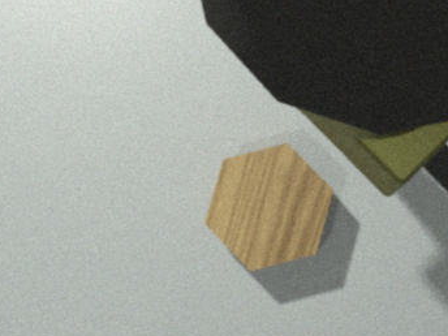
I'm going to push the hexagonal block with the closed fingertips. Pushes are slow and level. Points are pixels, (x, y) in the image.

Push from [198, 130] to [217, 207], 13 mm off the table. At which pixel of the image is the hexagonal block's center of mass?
[270, 207]

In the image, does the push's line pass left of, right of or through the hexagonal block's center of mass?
Left of it

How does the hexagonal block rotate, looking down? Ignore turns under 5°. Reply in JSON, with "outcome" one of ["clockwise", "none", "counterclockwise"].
{"outcome": "counterclockwise"}
